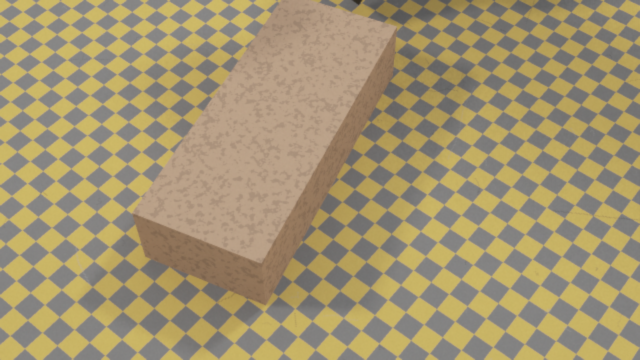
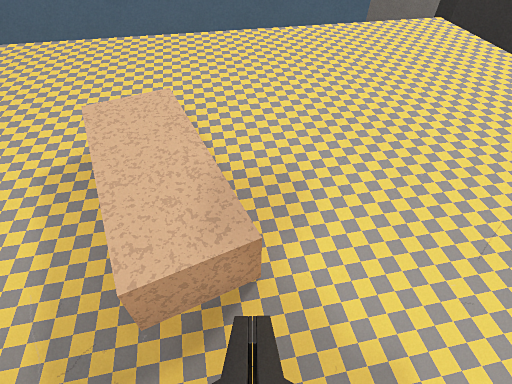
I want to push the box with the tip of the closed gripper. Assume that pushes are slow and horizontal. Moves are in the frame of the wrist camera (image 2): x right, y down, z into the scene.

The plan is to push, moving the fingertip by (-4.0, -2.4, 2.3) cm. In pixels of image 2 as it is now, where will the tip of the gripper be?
(164, 259)

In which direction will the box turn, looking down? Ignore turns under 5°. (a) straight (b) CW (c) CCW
b

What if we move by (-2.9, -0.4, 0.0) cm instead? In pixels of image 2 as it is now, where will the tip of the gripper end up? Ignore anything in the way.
(177, 324)
